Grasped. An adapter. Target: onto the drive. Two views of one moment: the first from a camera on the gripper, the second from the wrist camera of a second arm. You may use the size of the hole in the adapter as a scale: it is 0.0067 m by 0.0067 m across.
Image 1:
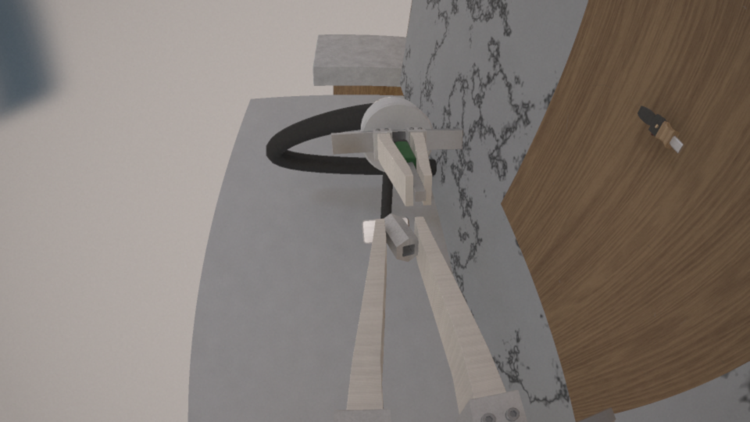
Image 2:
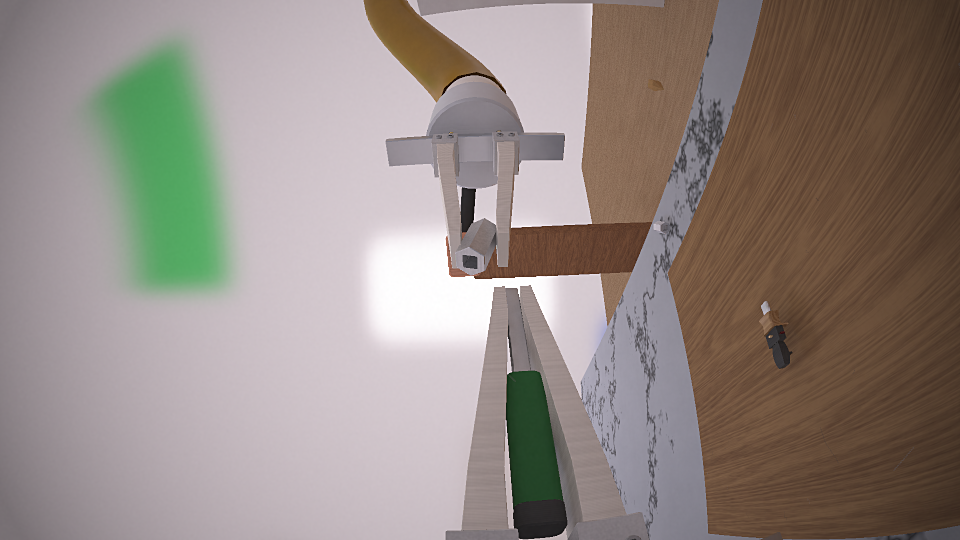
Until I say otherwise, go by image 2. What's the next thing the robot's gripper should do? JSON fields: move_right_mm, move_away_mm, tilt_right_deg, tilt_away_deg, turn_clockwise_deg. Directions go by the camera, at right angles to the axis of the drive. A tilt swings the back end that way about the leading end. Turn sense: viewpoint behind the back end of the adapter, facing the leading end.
{"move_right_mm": 16.9, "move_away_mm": 16.8, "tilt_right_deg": -16, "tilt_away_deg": 2, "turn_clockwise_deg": 0}
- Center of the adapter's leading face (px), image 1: (390, 224)
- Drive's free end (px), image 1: (420, 196)
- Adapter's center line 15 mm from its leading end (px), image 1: (400, 238)
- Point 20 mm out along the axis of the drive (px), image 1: (426, 212)
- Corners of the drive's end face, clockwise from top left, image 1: (415, 191), (426, 191), (425, 201), (415, 201)
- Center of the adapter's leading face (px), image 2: (470, 262)
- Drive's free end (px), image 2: (510, 293)
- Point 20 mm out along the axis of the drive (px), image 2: (507, 269)
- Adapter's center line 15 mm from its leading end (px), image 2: (478, 244)
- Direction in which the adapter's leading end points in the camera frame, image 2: [-0.25, 0.57, -0.78]
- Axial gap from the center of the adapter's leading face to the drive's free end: 2.7 mm
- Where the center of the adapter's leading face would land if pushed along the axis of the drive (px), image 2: (470, 265)
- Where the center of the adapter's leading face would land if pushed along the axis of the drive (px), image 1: (390, 222)
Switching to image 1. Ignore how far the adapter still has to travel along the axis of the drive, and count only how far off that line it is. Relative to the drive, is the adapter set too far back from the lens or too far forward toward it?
Too far back from the lens, 11.5 mm.
